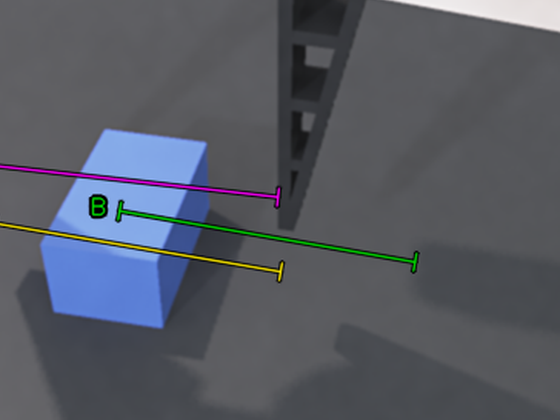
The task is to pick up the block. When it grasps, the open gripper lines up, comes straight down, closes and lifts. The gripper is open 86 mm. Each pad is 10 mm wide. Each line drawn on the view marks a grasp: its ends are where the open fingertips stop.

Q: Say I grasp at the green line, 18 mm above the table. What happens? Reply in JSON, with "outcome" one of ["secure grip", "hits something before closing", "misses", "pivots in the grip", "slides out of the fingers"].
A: {"outcome": "hits something before closing"}
